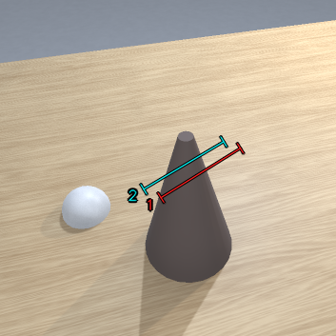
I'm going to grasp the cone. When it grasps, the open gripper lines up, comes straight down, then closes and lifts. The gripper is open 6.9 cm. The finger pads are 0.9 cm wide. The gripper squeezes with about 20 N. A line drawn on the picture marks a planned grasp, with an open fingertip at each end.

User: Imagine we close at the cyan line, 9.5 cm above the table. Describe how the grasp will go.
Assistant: It's held firmly, and lifts cleanly.
